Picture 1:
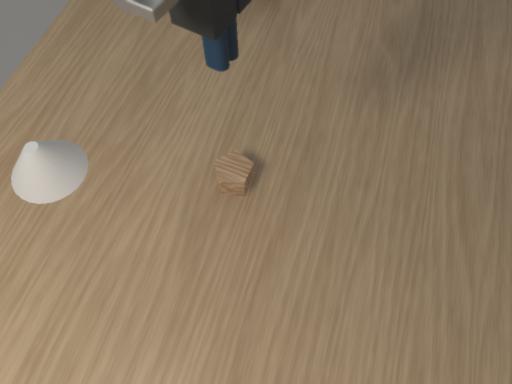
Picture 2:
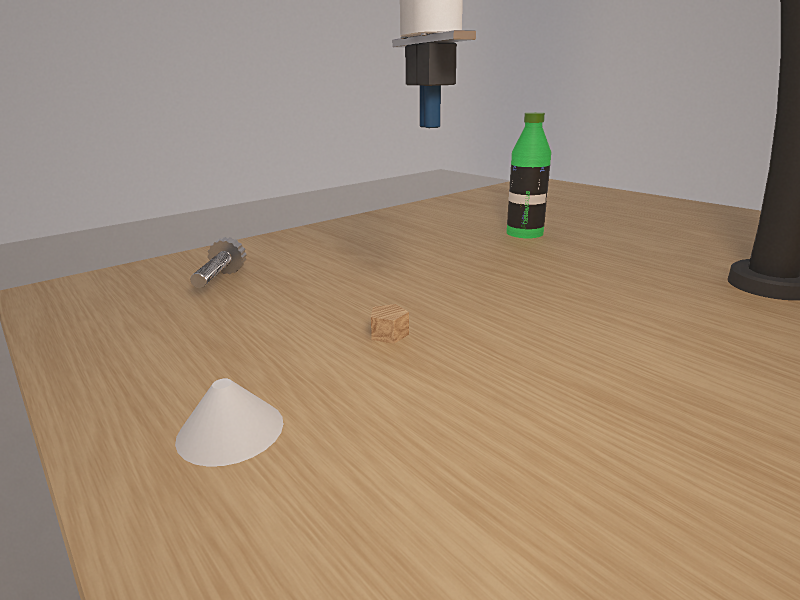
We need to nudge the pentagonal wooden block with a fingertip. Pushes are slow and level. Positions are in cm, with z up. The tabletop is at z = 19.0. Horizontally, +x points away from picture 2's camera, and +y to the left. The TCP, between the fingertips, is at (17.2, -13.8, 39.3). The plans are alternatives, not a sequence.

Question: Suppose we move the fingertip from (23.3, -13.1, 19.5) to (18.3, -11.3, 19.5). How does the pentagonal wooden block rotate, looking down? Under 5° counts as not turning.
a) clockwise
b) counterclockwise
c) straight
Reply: a

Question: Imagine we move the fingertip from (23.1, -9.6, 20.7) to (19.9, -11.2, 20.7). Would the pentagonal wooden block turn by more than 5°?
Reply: Yes.

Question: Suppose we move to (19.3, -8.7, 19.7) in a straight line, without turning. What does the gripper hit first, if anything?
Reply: The pentagonal wooden block

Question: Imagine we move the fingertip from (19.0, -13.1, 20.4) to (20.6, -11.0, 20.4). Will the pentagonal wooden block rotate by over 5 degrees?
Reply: Yes

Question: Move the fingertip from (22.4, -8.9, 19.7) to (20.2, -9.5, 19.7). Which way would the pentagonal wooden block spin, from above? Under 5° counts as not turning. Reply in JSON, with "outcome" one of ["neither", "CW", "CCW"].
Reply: {"outcome": "neither"}

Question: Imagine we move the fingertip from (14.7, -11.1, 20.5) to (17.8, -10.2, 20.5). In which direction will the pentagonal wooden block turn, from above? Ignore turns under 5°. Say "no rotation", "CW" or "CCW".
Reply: no rotation
